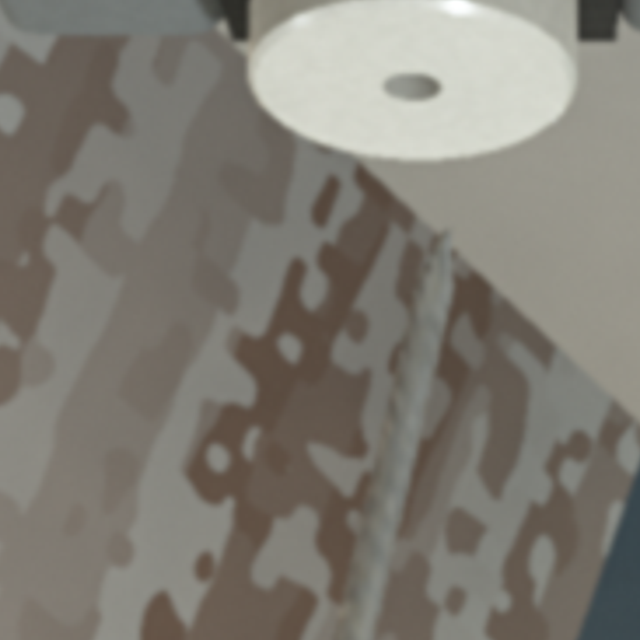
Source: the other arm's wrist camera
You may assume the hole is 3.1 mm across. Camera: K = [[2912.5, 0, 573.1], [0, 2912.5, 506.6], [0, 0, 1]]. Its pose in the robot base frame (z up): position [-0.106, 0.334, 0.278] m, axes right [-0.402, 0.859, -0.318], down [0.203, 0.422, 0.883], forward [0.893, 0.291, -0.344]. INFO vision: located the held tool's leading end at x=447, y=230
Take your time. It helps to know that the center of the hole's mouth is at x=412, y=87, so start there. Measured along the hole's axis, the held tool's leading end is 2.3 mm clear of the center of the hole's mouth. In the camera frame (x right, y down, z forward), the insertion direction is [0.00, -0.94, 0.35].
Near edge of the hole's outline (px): x=412, y=72
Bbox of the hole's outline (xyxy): [382, 72, 441, 101]
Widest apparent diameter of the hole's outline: 59 px
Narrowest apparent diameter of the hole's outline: 29 px
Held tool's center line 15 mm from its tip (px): x=389, y=483
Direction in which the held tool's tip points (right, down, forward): [0.20, -0.94, 0.27]
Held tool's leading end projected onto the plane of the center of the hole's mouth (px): x=447, y=192
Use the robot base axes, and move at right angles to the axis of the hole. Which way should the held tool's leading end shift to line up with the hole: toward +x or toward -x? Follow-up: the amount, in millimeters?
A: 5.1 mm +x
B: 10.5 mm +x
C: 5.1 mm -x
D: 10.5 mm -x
D
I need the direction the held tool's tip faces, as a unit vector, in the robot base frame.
[-0.03, -0.15, -0.99]
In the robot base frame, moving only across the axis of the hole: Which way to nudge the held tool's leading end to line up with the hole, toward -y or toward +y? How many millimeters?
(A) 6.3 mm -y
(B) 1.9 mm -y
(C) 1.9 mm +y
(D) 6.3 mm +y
A
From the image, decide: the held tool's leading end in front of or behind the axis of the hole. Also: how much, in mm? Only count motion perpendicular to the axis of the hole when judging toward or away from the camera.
12.1 mm behind
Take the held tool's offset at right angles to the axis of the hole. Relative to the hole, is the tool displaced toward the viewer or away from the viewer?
Away from the viewer
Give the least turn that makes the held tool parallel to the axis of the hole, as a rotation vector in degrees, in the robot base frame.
[-9, -9, 2]
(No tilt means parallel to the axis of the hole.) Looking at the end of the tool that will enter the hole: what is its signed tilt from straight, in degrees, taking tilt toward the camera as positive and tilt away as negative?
5°
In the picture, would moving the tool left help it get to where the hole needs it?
Yes
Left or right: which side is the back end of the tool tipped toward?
Left
